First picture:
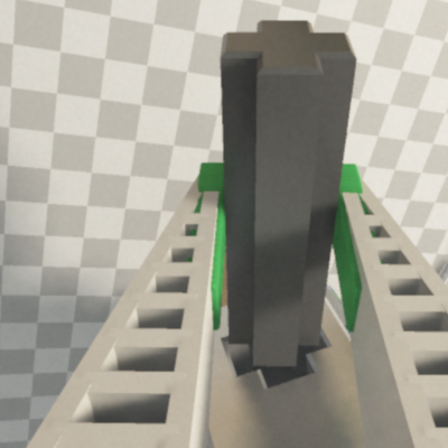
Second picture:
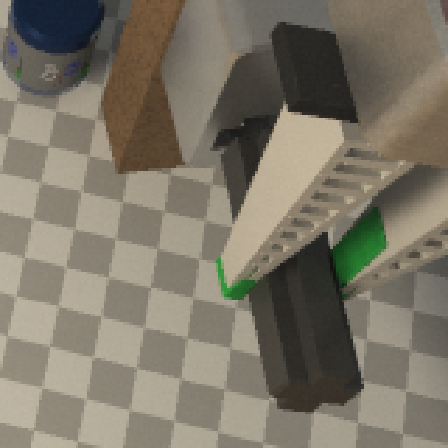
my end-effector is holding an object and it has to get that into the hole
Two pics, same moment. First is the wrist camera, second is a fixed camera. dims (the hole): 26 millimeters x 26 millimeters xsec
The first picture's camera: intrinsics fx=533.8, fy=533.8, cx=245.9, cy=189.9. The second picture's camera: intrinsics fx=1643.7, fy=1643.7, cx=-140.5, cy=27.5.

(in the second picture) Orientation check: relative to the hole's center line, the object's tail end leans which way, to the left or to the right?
Left
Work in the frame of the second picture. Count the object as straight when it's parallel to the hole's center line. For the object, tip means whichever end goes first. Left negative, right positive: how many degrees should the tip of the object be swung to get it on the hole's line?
-3°
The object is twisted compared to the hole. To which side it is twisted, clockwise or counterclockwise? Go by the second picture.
Clockwise
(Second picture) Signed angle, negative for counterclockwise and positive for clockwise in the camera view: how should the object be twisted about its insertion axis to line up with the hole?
-17°
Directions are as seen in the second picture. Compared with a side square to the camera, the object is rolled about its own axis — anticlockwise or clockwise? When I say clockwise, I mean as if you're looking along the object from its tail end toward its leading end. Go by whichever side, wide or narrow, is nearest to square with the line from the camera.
Clockwise
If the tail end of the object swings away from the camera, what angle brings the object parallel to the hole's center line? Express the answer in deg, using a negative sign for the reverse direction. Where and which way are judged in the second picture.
9
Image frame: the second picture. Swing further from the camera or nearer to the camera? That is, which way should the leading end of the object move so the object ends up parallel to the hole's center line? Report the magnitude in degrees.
9° nearer
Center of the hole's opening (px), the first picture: (274, 342)
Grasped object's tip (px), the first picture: (273, 330)
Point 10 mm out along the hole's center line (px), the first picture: (271, 315)
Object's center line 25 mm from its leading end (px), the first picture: (276, 265)
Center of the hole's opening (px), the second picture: (258, 136)
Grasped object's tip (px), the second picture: (262, 149)
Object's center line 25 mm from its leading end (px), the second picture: (277, 218)
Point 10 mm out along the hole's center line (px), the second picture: (266, 165)
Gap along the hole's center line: 0.5 cm
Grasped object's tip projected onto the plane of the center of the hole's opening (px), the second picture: (258, 135)
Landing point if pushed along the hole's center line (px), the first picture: (274, 342)
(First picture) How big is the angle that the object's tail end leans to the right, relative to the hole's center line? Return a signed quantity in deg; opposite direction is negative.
7
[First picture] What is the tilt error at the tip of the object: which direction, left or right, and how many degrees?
Left, 7°
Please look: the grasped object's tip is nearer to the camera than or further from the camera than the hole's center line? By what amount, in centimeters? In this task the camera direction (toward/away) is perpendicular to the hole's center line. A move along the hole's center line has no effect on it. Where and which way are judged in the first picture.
0.0 cm
